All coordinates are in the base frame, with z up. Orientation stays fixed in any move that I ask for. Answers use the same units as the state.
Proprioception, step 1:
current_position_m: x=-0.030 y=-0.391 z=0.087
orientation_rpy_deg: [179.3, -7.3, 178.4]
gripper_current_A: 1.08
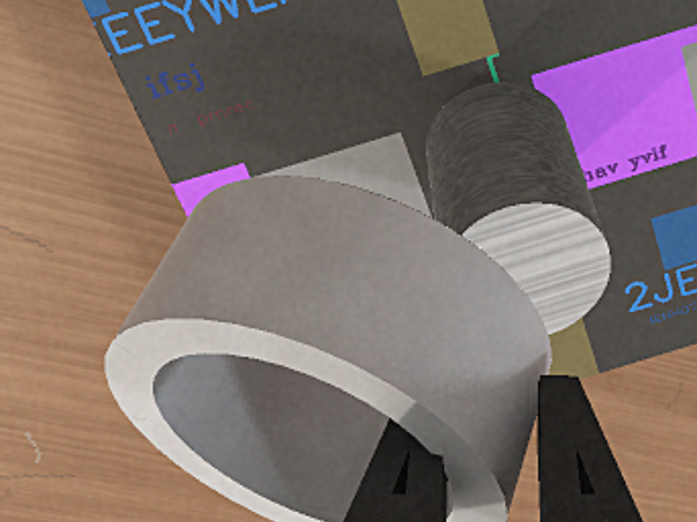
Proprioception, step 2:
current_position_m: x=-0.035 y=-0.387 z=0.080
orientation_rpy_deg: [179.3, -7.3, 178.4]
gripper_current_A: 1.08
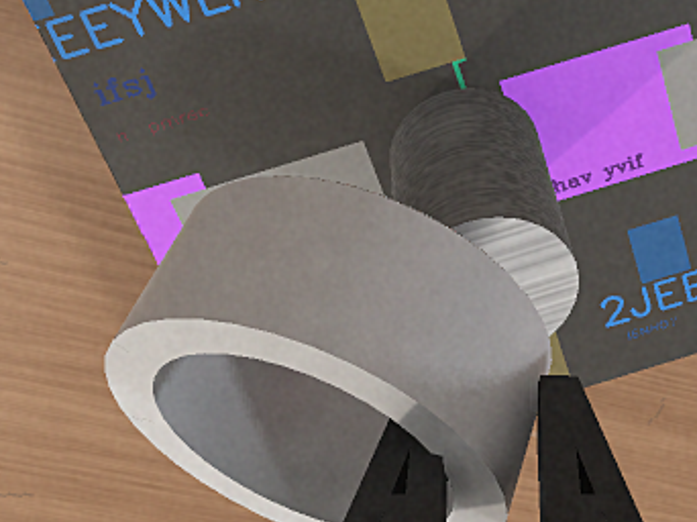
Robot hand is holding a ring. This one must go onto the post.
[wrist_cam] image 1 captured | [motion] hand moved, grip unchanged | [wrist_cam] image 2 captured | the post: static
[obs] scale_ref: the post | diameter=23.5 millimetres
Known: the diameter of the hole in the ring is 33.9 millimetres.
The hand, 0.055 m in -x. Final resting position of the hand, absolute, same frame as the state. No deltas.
x=-0.090 y=-0.387 z=0.080
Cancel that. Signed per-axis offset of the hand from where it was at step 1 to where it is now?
x=-0.005 y=0.004 z=-0.007
